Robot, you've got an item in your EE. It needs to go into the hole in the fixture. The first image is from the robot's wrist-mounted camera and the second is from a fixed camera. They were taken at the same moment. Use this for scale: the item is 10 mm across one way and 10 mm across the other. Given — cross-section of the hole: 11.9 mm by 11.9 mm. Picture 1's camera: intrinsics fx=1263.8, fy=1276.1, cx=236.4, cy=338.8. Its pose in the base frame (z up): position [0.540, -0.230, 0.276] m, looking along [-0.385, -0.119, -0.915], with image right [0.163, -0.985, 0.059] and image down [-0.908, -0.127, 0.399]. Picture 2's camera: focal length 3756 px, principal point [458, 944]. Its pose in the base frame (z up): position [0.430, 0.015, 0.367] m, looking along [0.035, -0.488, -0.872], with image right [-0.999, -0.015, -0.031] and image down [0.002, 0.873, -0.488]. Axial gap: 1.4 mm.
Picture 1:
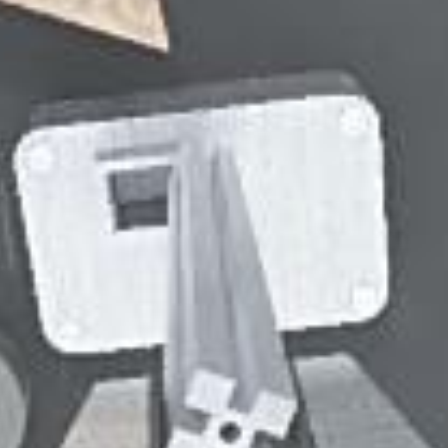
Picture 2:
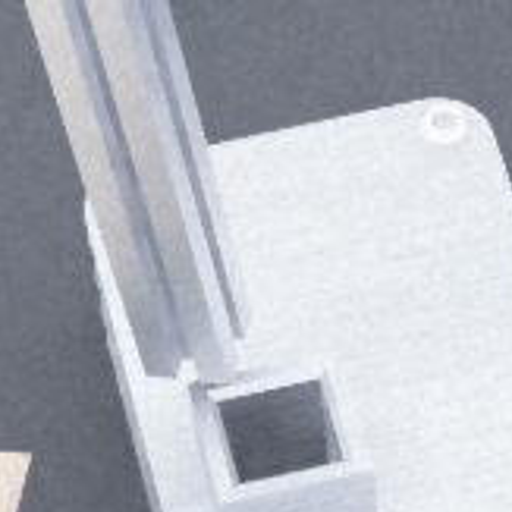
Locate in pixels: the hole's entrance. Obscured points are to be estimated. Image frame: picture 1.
[142, 200]
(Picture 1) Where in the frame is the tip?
[200, 165]
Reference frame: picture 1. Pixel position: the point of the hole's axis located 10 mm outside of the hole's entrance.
[142, 216]
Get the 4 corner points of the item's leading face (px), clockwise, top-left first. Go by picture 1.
[185, 132], [233, 150], [215, 197], [168, 180]
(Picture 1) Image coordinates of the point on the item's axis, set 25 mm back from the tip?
[203, 191]
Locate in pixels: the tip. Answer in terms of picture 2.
[199, 344]
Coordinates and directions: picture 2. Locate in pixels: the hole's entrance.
[279, 425]
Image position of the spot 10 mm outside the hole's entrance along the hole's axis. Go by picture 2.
[272, 369]
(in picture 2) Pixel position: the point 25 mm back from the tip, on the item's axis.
[157, 202]
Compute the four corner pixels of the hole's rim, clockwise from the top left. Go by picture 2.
[215, 395], [319, 373], [343, 455], [238, 479]
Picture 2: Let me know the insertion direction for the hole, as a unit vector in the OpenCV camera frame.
[0.03, 0.49, 0.87]
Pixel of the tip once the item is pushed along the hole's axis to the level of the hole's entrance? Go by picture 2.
[200, 352]
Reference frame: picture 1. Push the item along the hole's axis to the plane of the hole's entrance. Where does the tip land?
[200, 163]
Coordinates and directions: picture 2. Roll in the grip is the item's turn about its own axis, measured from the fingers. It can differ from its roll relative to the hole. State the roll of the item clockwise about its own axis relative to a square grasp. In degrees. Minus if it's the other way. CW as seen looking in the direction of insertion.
27
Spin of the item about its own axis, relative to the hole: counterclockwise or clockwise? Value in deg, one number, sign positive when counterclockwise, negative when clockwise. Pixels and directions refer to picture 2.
-27
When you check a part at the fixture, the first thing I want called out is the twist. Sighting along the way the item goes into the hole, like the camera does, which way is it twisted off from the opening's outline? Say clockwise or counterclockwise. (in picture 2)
clockwise
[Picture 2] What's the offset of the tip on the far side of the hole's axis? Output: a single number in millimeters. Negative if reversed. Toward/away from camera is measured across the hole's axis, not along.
11.5
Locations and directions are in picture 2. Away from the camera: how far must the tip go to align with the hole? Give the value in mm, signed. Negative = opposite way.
-11.5
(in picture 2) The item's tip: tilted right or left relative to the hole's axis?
right
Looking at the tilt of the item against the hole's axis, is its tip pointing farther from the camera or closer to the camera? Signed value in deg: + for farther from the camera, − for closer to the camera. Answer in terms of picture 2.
1
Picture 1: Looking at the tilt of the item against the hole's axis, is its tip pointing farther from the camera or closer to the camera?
farther
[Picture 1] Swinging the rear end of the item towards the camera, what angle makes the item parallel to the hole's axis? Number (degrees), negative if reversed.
-5
